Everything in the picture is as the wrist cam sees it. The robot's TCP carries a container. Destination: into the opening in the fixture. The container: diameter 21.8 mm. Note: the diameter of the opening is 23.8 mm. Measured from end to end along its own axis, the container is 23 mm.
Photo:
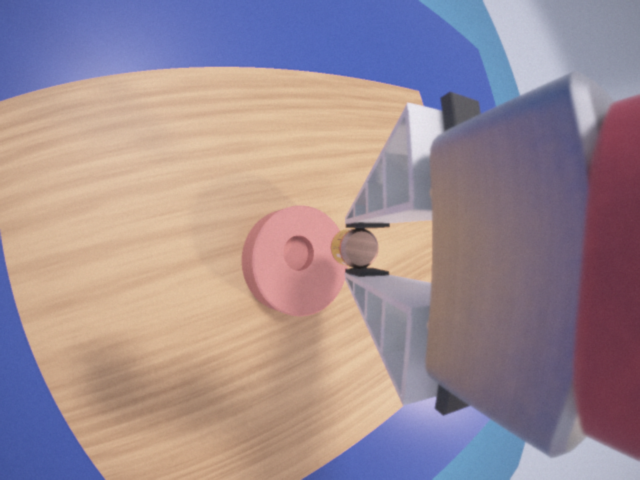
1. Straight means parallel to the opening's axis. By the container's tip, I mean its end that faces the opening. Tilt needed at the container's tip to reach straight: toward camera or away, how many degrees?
Toward, 20°

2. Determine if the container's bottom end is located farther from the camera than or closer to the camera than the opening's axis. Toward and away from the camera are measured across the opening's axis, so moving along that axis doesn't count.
Farther

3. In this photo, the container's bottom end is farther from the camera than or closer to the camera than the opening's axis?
Farther
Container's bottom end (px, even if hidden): [347, 247]
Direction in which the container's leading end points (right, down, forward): [-0.24, -0.01, 0.97]
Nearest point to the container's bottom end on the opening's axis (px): [329, 252]
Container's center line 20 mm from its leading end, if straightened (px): [370, 245]
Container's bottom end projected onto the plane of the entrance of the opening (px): [315, 248]
